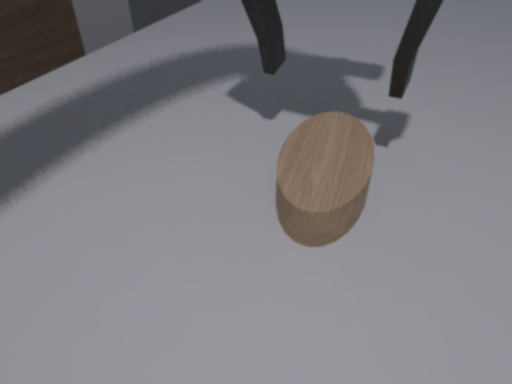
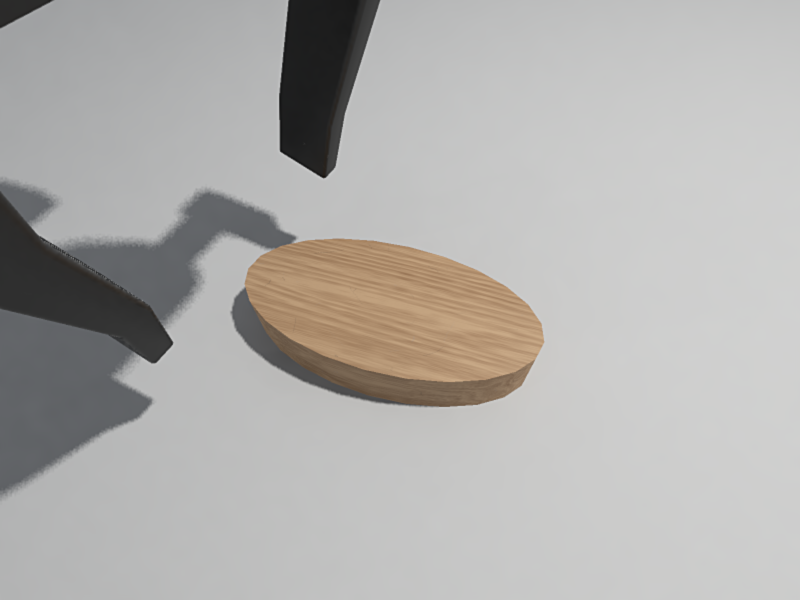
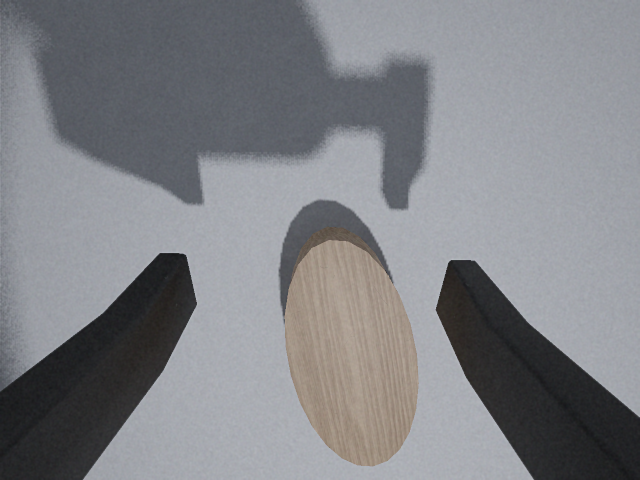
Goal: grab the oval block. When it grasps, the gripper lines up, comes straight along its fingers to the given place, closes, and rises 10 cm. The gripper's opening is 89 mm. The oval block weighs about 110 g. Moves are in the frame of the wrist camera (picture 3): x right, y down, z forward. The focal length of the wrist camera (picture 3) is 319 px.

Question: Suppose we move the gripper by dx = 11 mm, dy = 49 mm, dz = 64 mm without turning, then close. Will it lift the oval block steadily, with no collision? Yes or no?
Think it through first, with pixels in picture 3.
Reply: Open fingertips: (258, 354) and (418, 358)
Their height above the table: 10 mm
Way in: clear.
The fingers overlap it by 21 mm from their tips.
Width at the pads: 65 mm
Once gripped, the pads press on it head-on.
Weight: about 110 g
Center of mass: (350, 348)
The pads can hold that.
Answer: Yes
